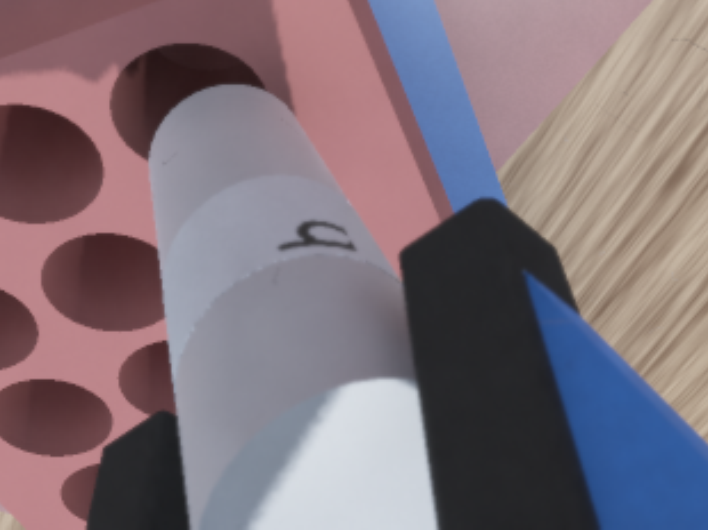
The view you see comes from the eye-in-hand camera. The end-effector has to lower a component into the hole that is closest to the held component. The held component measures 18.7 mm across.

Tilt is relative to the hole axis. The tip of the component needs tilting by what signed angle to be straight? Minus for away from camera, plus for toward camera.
+18°
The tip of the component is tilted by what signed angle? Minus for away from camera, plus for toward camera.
-18°
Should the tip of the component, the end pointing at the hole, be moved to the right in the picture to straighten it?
Yes
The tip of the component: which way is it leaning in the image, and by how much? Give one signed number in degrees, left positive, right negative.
10°
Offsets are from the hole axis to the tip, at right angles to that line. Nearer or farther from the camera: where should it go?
nearer
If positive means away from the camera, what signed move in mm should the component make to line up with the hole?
-3.1 mm
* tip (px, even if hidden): (227, 155)
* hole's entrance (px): (190, 110)
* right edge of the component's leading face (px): (294, 158)
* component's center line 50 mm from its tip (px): (351, 500)
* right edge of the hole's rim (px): (269, 119)
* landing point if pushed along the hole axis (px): (229, 135)
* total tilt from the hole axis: 20°
